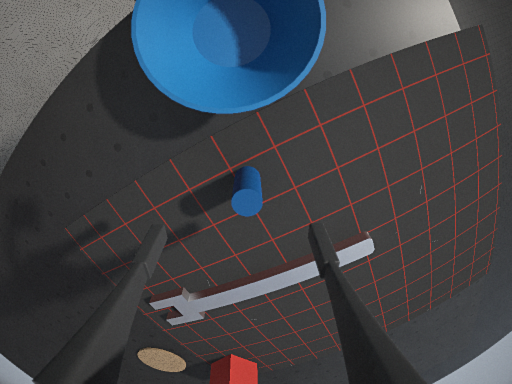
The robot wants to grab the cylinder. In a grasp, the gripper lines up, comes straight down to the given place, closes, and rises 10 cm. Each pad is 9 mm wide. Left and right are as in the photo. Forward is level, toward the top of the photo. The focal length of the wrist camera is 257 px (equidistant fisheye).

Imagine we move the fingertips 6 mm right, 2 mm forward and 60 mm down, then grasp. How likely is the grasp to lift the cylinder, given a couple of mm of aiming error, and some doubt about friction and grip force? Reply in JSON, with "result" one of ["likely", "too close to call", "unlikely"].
{"result": "likely"}

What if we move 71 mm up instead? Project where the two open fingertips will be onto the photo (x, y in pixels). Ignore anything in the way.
[129, 318] and [337, 320]

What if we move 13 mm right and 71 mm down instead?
[202, 186] and [306, 185]

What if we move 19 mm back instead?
[171, 254] and [305, 253]

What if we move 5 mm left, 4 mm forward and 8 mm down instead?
[161, 220] and [298, 219]
